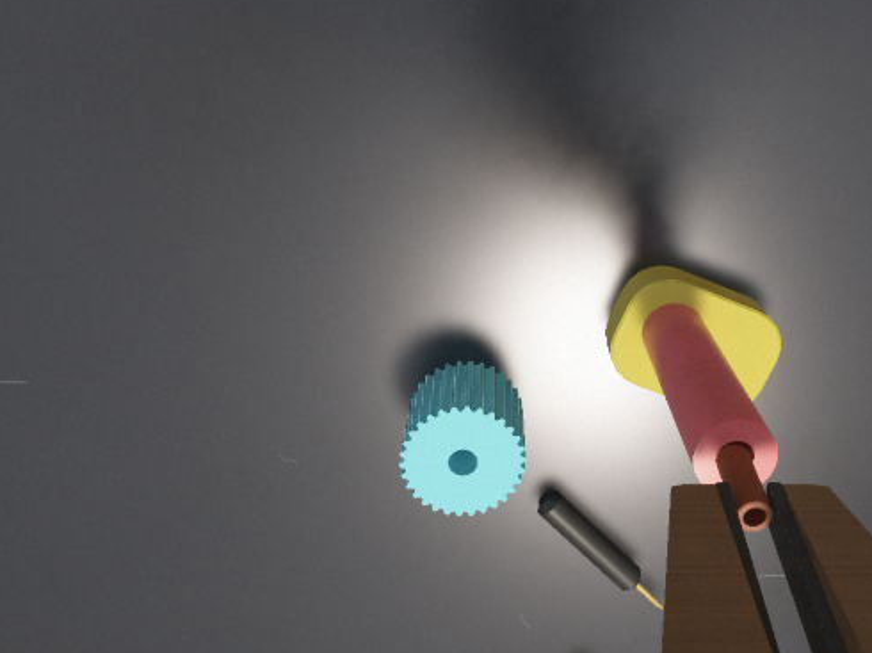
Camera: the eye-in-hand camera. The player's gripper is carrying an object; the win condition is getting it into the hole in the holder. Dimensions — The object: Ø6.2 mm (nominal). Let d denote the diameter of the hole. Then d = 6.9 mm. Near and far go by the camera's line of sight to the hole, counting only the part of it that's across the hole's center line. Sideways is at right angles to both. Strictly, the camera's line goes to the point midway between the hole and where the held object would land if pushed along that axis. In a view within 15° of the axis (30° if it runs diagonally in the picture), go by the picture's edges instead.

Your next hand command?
Tilt the object's rear end 4° right and 4° towards the camera, pivoting on its tip. Move the object 0.6 mm right. Then guide it straight in.

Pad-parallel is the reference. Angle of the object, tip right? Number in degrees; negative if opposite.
-3

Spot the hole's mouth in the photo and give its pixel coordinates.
[735, 457]

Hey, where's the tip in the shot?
[732, 459]

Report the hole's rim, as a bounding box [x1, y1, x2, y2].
[716, 441, 754, 474]

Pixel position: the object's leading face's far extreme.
[739, 471]

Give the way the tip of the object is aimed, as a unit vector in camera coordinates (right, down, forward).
[-0.05, -0.37, 0.93]

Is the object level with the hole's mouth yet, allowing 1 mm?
yes

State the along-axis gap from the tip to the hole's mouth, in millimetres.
0.4 mm

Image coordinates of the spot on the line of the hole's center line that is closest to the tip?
[736, 459]

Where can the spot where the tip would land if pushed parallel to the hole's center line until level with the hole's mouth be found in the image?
[732, 458]

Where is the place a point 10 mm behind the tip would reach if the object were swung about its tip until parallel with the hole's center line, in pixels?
[749, 493]
